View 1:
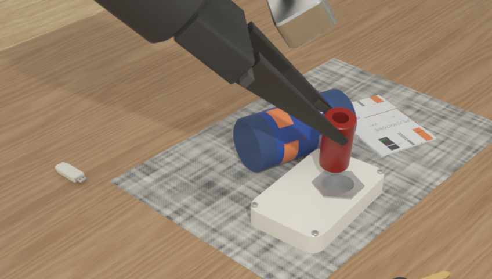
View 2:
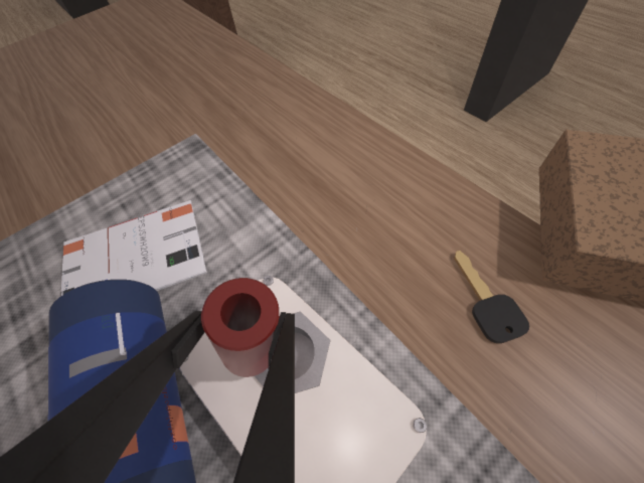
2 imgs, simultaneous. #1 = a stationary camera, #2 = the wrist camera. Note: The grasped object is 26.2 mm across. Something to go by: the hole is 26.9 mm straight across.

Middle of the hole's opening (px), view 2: (287, 352)
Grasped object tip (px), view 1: (334, 161)
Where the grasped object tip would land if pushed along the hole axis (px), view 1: (333, 171)
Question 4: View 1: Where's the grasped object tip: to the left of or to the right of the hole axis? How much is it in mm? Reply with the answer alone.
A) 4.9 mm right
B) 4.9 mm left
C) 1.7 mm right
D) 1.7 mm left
B
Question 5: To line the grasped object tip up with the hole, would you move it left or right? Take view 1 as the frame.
Right
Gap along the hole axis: 10.3 mm
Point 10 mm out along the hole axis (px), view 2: (284, 347)
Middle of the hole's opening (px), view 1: (338, 183)
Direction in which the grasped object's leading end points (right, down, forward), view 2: [-0.13, 0.51, 0.85]
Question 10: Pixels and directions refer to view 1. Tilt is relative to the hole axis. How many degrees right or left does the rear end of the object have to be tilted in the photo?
3° left.
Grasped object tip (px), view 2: (248, 348)
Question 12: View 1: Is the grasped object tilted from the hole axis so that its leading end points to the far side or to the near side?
Far side
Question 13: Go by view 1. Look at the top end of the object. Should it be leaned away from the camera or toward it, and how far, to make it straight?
Away from the camera, 12 degrees
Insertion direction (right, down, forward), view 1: [-0.01, 0.84, 0.54]
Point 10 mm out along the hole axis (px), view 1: (338, 173)
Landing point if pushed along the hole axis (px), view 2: (254, 353)
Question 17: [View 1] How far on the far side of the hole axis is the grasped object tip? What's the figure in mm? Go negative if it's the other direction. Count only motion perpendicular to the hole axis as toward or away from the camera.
+16.5
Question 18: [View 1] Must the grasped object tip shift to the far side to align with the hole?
No
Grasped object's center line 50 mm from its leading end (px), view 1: (340, 119)
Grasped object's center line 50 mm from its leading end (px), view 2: (241, 312)
